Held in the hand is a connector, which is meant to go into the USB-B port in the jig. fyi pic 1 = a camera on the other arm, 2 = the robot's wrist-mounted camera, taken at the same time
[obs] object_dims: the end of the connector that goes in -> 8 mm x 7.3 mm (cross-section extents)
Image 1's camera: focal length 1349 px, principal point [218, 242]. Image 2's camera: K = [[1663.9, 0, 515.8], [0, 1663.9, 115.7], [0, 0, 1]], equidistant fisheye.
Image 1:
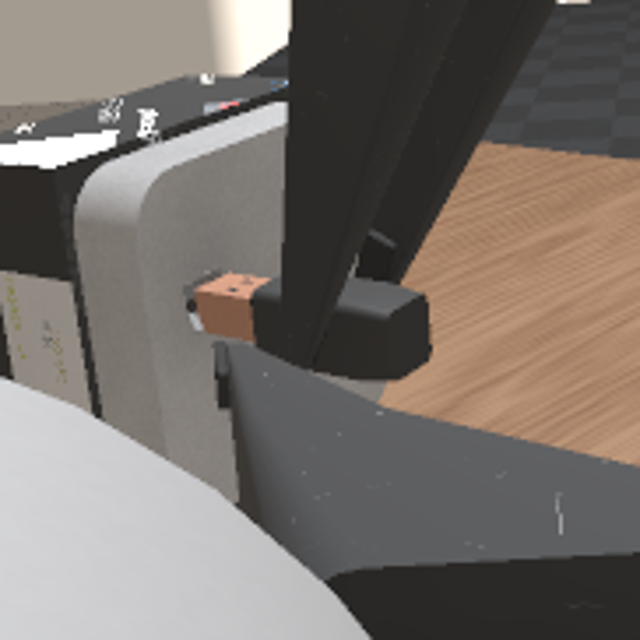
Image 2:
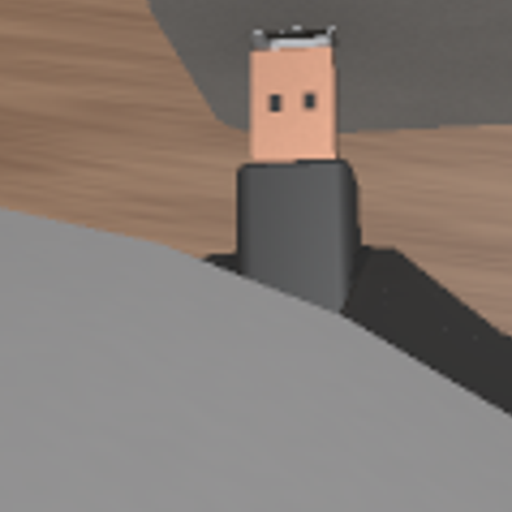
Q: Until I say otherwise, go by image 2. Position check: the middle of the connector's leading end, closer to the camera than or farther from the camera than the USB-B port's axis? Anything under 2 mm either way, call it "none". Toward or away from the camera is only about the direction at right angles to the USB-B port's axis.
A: none
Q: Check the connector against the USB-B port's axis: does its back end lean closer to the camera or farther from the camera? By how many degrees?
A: farther, 0.1 deg
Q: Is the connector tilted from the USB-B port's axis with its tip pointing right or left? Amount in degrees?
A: 0.0 deg
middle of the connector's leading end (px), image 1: [213, 303]
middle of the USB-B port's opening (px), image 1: [205, 301]
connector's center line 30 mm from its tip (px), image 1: [378, 332]
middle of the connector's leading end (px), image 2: [296, 58]
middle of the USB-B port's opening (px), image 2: [295, 42]
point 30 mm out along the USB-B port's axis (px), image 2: [302, 337]
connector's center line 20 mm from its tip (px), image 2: [300, 253]
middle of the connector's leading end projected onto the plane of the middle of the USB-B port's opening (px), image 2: [296, 43]
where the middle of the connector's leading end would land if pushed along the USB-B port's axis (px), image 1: [205, 302]
